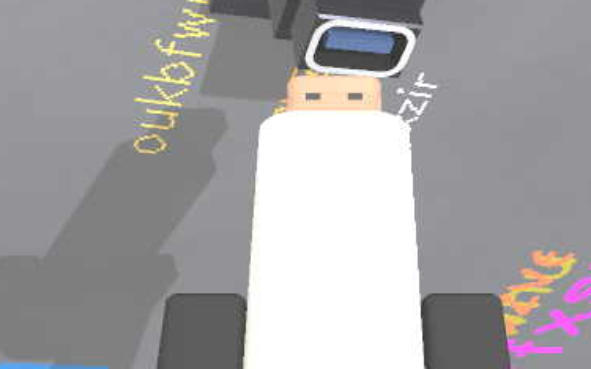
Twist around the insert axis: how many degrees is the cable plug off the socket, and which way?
17.2°, counterclockwise
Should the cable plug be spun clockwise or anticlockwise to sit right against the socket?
clockwise
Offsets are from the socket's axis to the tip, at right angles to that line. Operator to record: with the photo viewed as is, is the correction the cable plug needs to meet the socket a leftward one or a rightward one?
Rightward
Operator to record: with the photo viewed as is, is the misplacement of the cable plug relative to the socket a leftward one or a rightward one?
Leftward
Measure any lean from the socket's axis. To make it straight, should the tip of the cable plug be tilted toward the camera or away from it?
The tip should be tilted 4.9° away from the camera.
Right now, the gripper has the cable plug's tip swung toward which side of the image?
Right
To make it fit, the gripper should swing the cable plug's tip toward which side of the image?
Left
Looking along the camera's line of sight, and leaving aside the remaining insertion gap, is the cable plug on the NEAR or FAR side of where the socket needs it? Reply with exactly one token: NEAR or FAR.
NEAR
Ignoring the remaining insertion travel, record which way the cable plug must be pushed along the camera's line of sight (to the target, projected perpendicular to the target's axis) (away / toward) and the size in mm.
Away, 1 mm
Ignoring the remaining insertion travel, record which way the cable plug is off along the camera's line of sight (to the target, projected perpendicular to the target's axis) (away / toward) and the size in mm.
Toward, 1 mm
